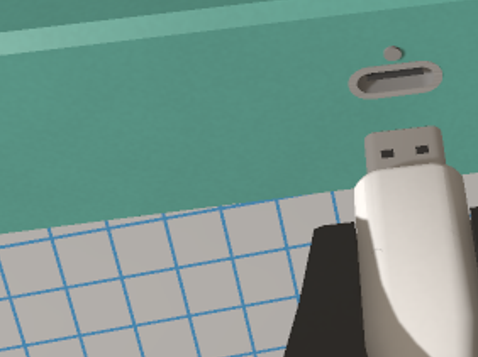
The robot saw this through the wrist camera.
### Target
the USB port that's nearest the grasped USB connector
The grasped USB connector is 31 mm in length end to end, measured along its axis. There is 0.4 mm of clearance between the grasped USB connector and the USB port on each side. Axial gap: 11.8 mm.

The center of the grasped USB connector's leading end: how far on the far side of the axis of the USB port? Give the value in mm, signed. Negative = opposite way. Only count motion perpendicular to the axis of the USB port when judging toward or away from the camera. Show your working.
Tip at x=402, y=134, USB port at x=395, y=80
Gap along the axis ≈ 11.8 mm
Pushed straight in, it lands at x=393, y=59
Its miss has a component of 20.3 px nearer to the camera
Scale that way ≈ 6.23 px/mm
Offset = 20.3 / 6.23 = 3.3 mm
Answer: -3.3
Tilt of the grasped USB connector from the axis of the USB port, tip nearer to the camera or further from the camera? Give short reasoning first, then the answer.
If it were straight, the grasped USB connector would be seen about 47° from end-on
It's seen about 50° from end-on
Its rear end leans 50 - 47 = 3° further from the camera, so its tip points nearer to the camera
Answer: Nearer
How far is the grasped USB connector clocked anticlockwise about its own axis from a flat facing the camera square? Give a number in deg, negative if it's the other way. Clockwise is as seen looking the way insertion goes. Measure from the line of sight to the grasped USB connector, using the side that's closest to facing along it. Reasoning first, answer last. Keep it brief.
Across its tip, its midline runs from x=364, y=139 to x=440, y=130
Square to the camera, that would run from x=364, y=139 to x=440, y=130
So it's rolled about 0°
Answer: 0
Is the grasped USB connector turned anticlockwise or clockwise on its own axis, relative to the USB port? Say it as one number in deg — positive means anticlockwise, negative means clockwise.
-1
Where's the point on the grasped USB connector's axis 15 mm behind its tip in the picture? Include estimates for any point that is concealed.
x=416, y=252
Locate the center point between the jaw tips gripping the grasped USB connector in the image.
x=414, y=233
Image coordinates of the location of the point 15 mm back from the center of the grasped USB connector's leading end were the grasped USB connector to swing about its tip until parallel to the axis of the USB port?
x=416, y=246
